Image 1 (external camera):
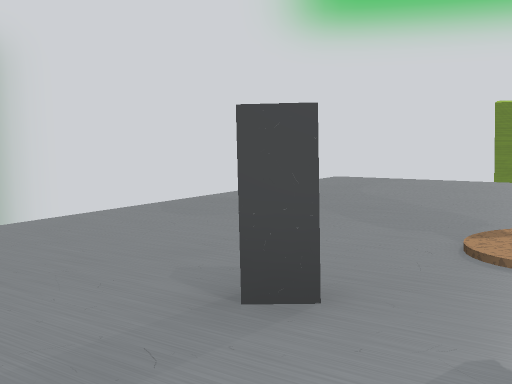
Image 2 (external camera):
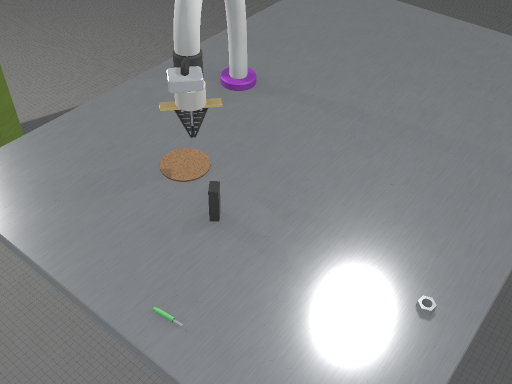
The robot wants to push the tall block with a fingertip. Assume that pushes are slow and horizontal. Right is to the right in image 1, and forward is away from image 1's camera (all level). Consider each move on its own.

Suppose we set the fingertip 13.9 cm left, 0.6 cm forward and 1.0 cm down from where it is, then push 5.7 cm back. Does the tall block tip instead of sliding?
Yes

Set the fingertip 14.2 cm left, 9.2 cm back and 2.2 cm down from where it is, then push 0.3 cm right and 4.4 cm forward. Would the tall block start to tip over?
Yes
